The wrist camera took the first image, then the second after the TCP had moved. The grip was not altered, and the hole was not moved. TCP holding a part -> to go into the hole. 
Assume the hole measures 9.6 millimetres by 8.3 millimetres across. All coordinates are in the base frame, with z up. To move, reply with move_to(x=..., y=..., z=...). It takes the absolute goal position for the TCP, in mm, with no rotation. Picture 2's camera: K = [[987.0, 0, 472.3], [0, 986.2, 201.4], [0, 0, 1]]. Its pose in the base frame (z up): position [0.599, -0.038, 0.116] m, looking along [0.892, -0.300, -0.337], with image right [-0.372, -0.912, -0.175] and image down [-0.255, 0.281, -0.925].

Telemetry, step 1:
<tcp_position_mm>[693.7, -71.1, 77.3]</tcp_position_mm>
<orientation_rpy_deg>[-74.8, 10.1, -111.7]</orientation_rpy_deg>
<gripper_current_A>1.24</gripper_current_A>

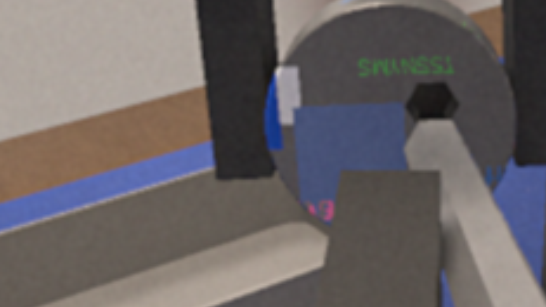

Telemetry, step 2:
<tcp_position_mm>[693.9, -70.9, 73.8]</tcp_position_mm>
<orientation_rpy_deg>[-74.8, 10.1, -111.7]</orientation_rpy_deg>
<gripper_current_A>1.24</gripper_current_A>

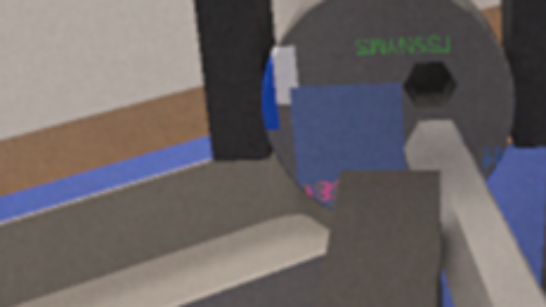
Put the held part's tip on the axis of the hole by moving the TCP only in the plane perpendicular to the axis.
move_to(x=693.8, y=-71.1, z=73.7)
